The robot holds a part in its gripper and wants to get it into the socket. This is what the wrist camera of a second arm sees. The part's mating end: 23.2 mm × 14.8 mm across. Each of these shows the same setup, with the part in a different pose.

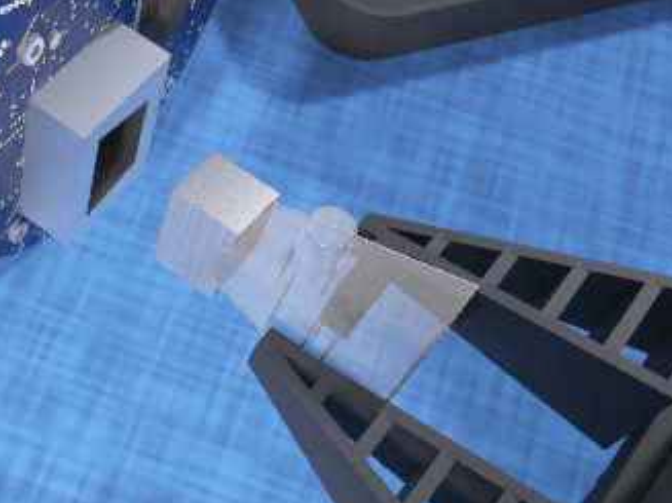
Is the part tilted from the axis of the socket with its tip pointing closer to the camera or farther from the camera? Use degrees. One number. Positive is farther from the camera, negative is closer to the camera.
0.0

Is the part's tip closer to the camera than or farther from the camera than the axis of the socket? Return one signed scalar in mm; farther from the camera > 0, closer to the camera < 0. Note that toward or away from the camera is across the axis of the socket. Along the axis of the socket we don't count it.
0.0
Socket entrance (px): (116, 156)
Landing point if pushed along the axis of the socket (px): (116, 156)

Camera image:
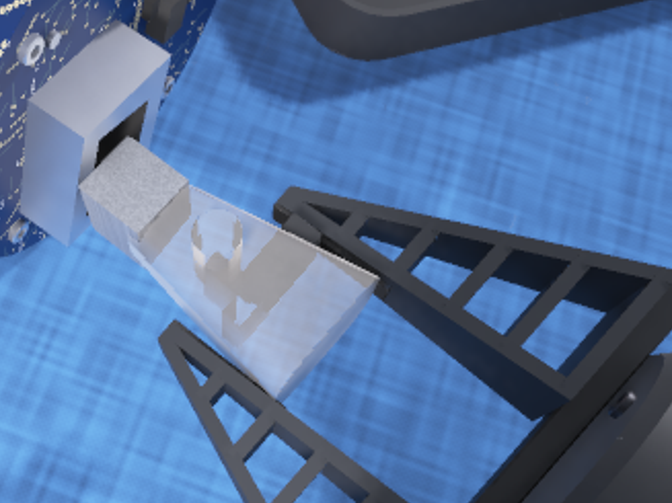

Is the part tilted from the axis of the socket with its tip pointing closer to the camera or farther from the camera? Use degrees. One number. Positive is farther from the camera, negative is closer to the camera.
1.7

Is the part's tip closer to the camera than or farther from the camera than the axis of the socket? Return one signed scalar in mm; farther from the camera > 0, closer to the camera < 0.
-0.5
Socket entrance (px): (116, 156)
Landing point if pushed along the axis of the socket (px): (102, 176)

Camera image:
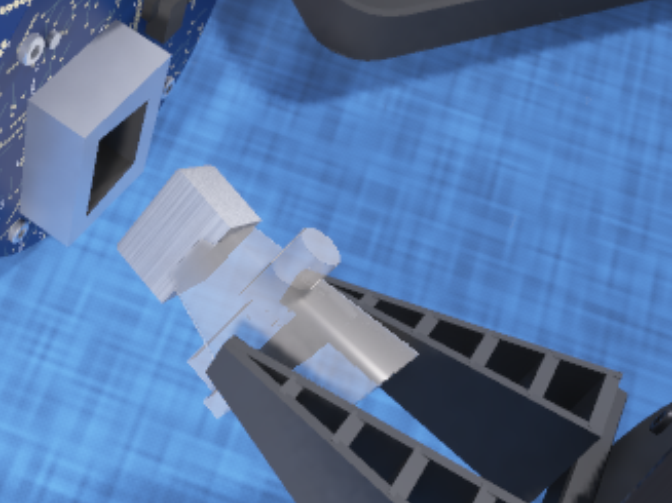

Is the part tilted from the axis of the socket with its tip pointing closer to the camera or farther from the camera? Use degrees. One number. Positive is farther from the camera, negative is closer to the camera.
1.9

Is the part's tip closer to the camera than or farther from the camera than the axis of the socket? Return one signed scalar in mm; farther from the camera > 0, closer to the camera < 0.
0.8
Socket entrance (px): (116, 156)
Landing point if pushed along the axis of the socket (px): (112, 165)

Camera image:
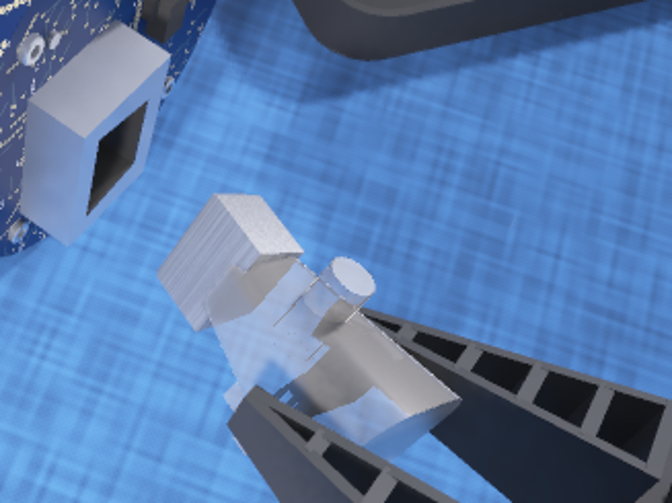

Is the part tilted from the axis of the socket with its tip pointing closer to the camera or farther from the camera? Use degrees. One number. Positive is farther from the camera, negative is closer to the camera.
13.5

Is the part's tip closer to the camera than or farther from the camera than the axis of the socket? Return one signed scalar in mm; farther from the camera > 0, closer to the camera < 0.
-1.1
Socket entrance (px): (116, 156)
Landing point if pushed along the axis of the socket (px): (110, 162)

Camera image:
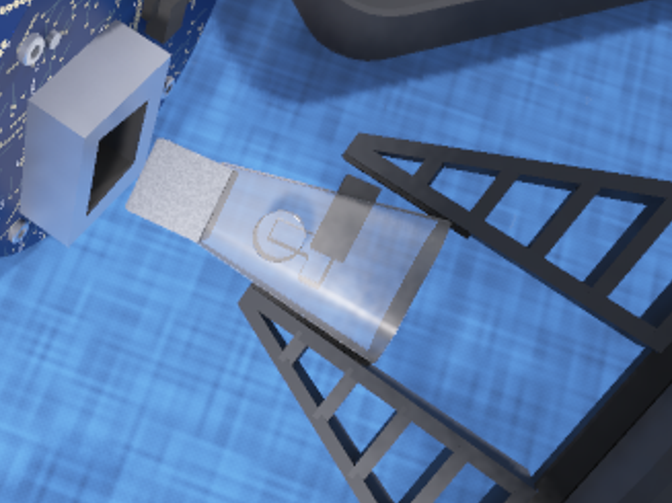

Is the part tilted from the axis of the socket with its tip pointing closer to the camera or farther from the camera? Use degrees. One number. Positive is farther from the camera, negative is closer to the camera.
-7.2

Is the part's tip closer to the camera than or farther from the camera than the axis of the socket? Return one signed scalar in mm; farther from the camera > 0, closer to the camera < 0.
-2.2
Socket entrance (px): (116, 156)
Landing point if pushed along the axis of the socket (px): (116, 151)

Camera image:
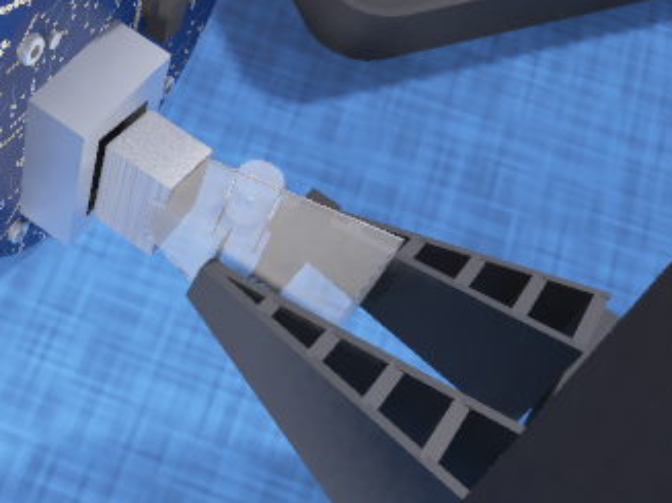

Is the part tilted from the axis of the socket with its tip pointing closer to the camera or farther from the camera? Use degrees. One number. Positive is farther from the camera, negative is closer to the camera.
-0.3

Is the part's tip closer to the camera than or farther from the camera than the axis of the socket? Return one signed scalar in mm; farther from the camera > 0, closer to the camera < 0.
0.1
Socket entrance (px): (116, 156)
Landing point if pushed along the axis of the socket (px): (116, 156)

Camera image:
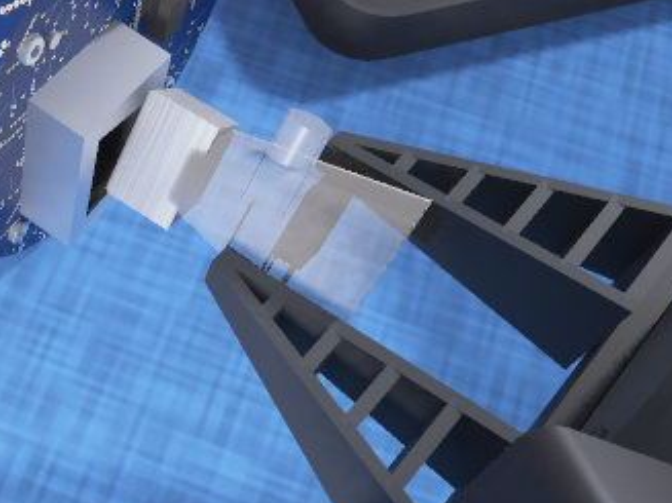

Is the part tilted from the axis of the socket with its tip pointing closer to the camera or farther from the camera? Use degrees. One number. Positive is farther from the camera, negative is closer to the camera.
-1.6

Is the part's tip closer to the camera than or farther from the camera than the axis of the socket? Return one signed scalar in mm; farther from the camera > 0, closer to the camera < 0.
0.8
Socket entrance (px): (116, 156)
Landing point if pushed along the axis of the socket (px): (136, 129)

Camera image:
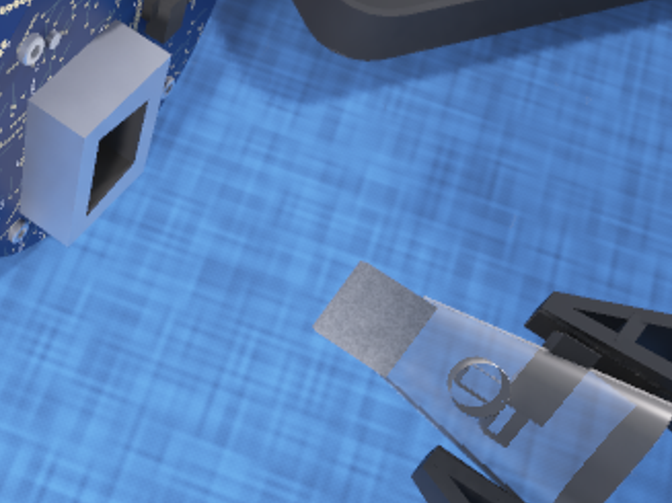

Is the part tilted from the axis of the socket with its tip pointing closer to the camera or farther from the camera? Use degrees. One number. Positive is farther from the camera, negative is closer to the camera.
-0.9

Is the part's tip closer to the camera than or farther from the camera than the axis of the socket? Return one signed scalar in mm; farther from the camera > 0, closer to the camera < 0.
-4.9
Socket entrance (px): (116, 156)
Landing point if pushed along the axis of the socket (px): (117, 142)
